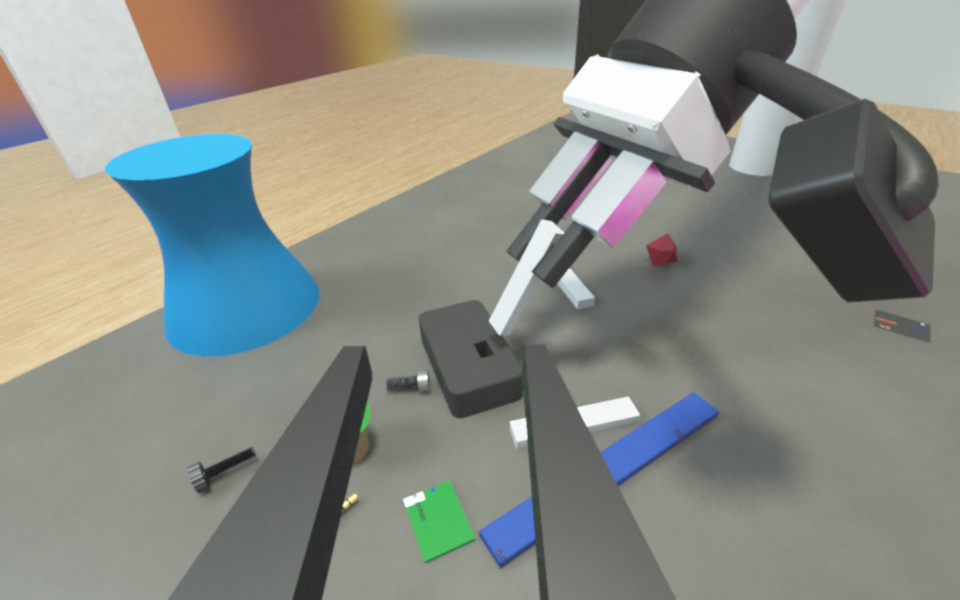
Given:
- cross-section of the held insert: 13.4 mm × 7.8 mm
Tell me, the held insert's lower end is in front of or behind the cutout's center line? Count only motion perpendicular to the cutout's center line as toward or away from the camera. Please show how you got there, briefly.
Lower end at (499, 327), cutout at (483, 348)
Gap along the axis ≈ 11.7 mm
Pushed straight in, it lands at (499, 342)
Its miss has a component of 5.7 px away from the viewer
Scale that way ≈ 1.11 px/mm
Offset = 5.7 / 1.11 = 5.1 mm
So: behind
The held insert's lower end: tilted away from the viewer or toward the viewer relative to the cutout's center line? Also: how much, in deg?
toward, 6°
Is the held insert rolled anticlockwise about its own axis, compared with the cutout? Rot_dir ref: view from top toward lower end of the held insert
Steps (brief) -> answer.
Across its lower end, its midline runs from (493, 320) to (504, 335)
Matched to the cutout, that would run from (495, 320) to (503, 335)
So it's rolled about 8° anticlockwise
So: yes
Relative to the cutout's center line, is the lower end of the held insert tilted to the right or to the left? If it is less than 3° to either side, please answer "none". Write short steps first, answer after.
Lower end at (499, 327)
50 mm back along its center line: (536, 258)
If it were straight, that would be at (498, 256)
The difference has a component of 39.1 px to the right
At about 1.85 px/mm, that's 39.1 / 1.85 = 21.1 mm
Its top leans asin(21.1 / 50) = 25° that way, so its lower end points to the left
So: left
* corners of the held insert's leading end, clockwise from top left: (488, 320), (498, 320), (509, 335), (499, 335)
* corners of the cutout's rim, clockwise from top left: (473, 343), (486, 339), (494, 354), (481, 357)
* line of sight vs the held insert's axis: 60°
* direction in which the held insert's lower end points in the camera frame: [-0.39, 0.79, 0.47]
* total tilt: 26°
